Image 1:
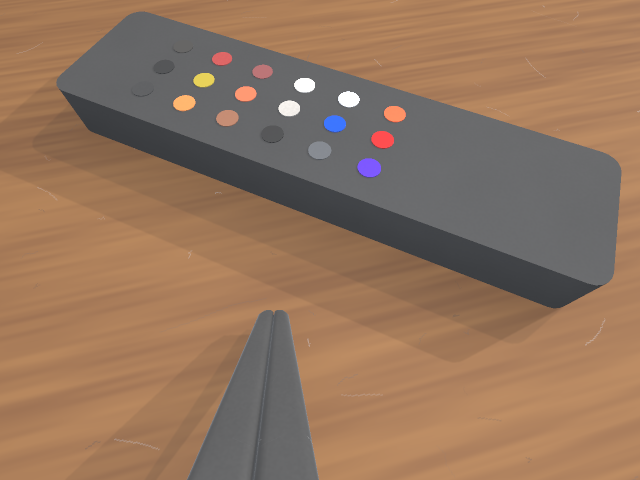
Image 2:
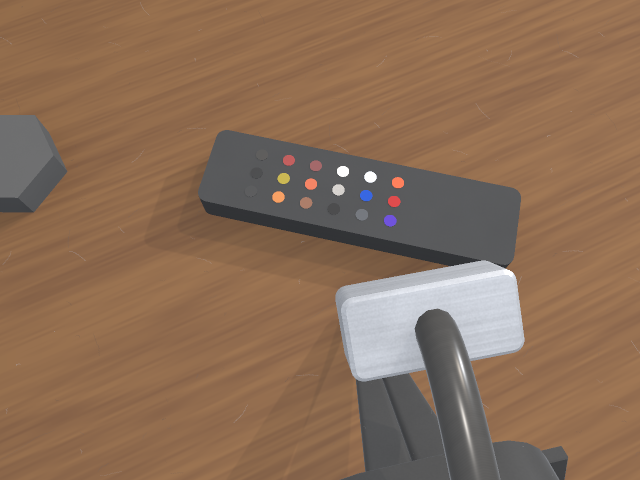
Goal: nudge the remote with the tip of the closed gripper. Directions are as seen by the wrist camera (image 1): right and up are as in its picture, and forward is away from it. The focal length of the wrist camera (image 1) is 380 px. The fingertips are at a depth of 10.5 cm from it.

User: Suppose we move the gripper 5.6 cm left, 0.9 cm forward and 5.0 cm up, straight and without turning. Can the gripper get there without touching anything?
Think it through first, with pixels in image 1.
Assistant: Path of the gripper's tip: [274, 315] to [92, 144]
Height above the table: 0.5 cm to 1.9 cm
Nothing is in the way.
Answer: Yes.

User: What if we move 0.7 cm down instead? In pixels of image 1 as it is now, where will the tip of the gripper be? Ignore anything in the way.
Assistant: [274, 341]

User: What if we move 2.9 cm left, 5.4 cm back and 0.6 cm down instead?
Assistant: [7, 438]
